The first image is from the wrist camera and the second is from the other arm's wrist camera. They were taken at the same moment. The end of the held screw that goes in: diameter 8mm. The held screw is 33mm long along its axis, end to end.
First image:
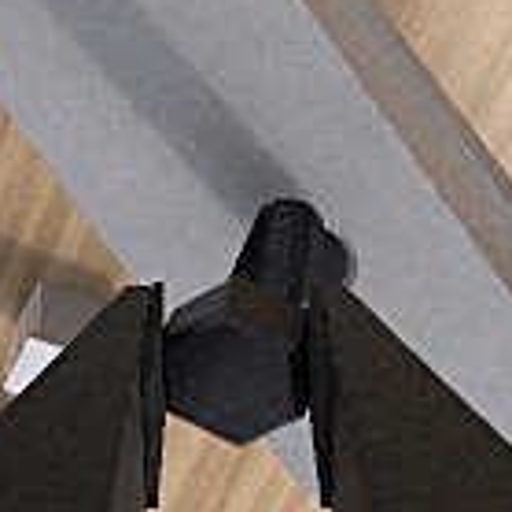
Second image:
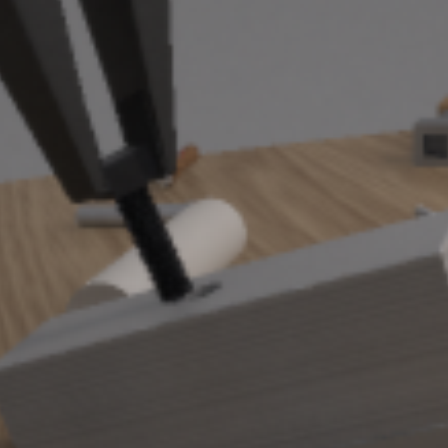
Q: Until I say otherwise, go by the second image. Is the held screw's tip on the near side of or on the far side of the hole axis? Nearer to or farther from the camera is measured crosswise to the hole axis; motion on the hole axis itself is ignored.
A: Far side
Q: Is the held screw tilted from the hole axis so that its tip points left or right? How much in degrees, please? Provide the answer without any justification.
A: 4.1° right
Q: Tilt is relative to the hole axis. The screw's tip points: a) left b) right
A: b
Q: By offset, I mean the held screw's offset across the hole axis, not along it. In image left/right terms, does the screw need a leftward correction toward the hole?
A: No
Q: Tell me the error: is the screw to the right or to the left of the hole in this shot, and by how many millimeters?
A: To the left, 3.8 millimeters
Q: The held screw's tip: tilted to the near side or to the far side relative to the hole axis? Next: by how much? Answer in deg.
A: 5.1° to the far side
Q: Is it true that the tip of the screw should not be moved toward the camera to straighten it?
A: No
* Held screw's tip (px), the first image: (290, 229)
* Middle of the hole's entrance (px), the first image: (305, 266)
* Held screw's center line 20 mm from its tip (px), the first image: (256, 316)
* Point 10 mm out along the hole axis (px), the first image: (301, 305)
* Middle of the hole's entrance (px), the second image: (196, 293)
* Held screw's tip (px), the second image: (177, 294)
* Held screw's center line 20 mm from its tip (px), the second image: (138, 211)
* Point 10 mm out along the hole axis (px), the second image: (179, 249)
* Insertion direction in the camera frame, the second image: [0.31, 0.89, 0.33]
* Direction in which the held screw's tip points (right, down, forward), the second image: [0.36, 0.83, 0.42]
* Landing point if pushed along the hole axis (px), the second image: (178, 297)
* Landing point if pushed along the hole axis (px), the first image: (290, 227)
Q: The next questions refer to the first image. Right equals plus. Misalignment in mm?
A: -2.2 mm
